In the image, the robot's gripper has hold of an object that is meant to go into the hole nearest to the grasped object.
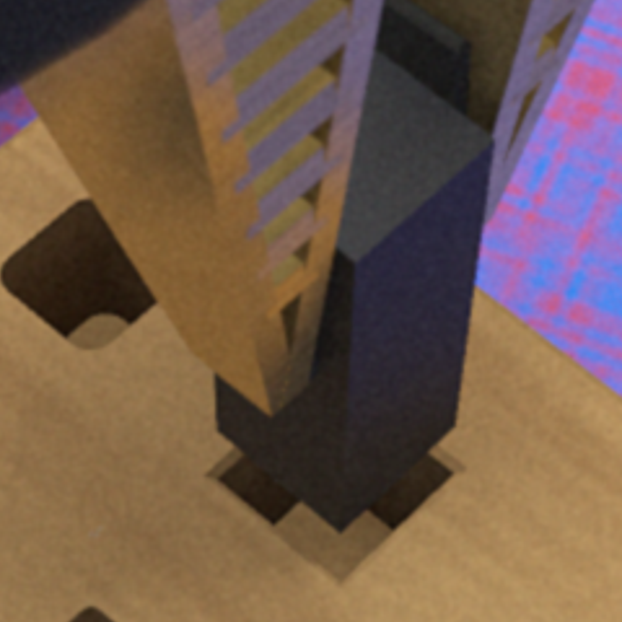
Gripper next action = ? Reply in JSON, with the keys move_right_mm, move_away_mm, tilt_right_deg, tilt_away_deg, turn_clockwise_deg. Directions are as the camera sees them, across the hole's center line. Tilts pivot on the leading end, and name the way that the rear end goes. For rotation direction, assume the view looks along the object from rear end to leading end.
{"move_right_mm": 0.2, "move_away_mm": -0.1, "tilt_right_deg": 0, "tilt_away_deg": 0, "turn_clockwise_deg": 0}
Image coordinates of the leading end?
[336, 428]
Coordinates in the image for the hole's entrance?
[336, 471]
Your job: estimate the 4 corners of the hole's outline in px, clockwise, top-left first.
[216, 474], [331, 369], [455, 469], [341, 578]
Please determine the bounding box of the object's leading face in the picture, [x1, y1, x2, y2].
[216, 327, 455, 534]
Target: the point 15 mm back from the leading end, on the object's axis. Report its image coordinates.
[341, 312]
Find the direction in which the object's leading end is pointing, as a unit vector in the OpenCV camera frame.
[-0.03, 0.43, 0.90]
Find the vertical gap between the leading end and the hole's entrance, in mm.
6.1
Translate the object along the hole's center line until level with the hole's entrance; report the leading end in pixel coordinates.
[334, 470]
